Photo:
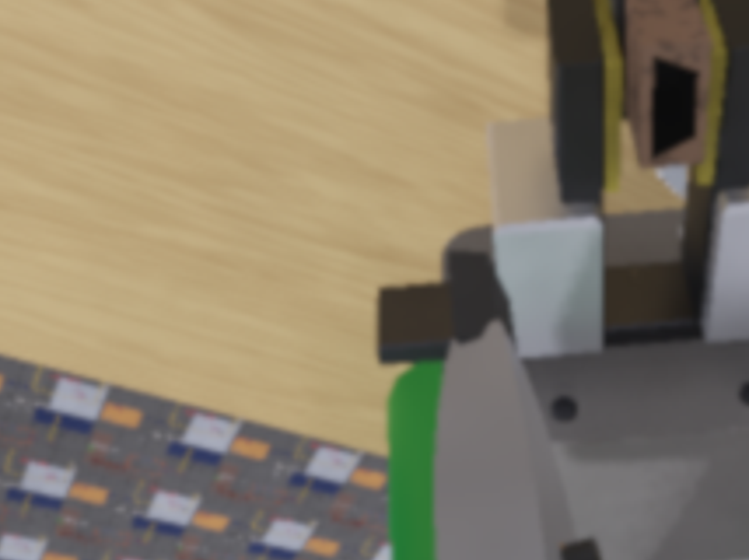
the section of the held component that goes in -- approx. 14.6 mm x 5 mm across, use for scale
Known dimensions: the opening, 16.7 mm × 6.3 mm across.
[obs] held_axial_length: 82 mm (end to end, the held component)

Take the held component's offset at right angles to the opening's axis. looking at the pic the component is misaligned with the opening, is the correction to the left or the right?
to the right
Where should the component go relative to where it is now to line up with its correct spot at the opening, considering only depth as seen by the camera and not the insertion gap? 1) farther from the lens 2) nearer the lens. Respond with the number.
2
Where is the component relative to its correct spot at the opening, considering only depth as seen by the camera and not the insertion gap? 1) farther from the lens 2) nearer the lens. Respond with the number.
1
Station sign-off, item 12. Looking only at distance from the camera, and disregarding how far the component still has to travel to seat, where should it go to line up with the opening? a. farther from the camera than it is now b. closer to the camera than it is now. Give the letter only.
b
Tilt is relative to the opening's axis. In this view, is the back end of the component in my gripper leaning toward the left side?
No
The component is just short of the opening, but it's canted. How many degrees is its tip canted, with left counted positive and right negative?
+2°
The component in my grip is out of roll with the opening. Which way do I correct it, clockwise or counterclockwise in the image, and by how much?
Clockwise, by 15°.
